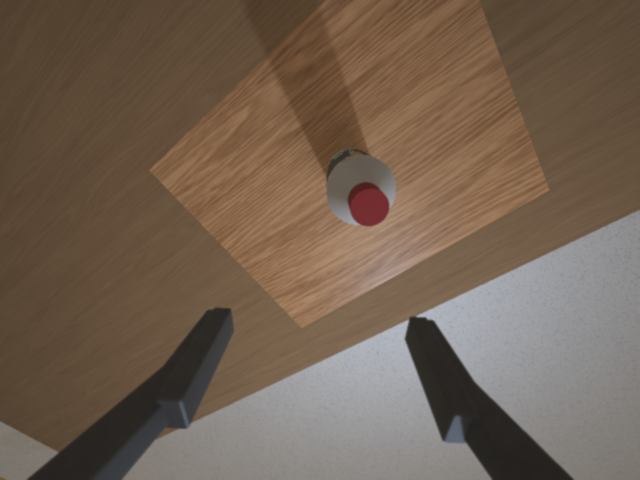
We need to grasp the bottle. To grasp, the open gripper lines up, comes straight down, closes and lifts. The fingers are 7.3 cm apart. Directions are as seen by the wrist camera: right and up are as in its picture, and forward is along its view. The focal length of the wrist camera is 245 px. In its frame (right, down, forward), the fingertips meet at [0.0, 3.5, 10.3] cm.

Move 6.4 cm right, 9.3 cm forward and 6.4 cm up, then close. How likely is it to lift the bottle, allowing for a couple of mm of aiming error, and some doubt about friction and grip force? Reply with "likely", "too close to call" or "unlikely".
unlikely

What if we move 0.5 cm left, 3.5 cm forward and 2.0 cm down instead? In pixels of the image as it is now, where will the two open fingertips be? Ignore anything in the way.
[245, 334] and [375, 340]

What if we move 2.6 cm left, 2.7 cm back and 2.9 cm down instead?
[120, 440] and [353, 452]

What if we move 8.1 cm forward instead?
[271, 284] and [368, 289]
